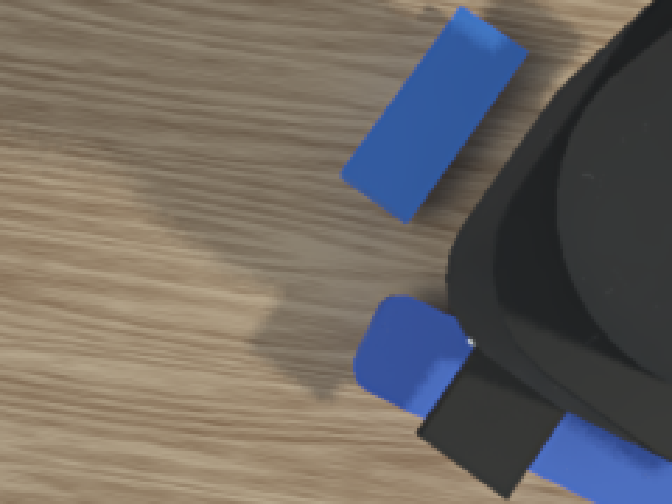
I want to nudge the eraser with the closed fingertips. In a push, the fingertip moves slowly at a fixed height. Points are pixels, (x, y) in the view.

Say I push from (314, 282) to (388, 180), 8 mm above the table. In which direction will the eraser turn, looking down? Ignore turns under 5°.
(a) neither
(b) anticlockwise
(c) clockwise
a
